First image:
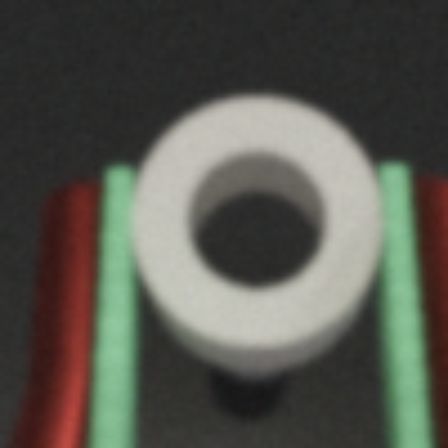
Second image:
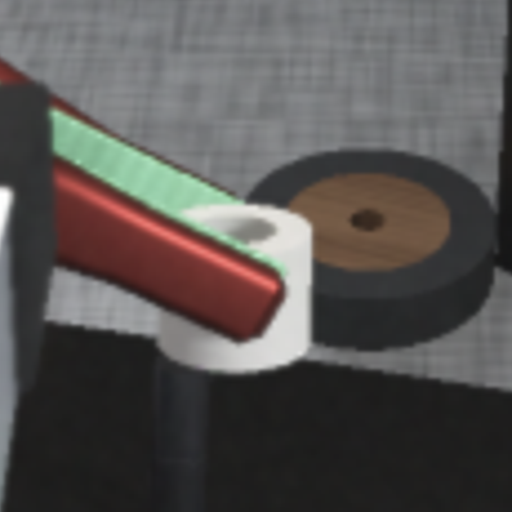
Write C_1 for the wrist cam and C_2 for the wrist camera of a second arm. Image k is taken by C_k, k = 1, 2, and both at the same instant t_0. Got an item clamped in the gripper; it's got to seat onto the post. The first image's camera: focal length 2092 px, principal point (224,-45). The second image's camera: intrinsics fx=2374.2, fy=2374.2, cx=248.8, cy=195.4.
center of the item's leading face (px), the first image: (257,255)
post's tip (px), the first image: (255,336)
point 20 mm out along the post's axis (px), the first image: (265,283)
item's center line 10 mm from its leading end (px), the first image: (257,230)
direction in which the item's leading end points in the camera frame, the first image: [0.02, 0.31, 0.95]
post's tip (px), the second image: (183,362)
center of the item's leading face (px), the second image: (233,343)
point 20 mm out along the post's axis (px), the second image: (190,200)
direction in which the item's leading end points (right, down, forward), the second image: [-0.01, 0.95, 0.32]
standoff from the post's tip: 2.2 mm
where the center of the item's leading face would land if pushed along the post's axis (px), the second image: (232,361)
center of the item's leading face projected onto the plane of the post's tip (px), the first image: (256,261)
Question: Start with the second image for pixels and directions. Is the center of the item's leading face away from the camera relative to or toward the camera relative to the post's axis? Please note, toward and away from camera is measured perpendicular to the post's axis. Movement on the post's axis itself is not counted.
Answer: away
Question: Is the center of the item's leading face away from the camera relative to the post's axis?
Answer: yes
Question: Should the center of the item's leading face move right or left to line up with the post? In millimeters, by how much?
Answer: 5.8 mm left
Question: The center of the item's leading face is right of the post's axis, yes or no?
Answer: yes
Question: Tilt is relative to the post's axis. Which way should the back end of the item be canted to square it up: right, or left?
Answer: It should be canted right.
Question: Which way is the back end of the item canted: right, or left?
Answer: It's canted left.
